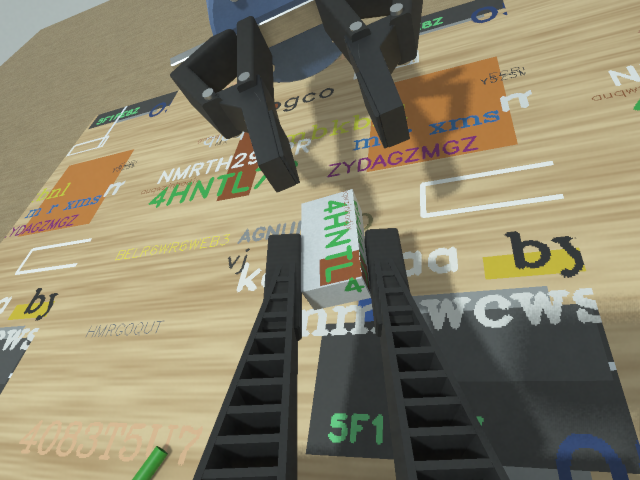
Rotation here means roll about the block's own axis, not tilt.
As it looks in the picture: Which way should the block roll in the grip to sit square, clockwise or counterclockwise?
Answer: clockwise
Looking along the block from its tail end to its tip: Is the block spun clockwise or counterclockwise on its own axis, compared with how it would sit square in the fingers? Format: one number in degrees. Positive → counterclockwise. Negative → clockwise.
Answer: 17
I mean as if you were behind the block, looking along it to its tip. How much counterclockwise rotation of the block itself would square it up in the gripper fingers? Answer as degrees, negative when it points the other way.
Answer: -17
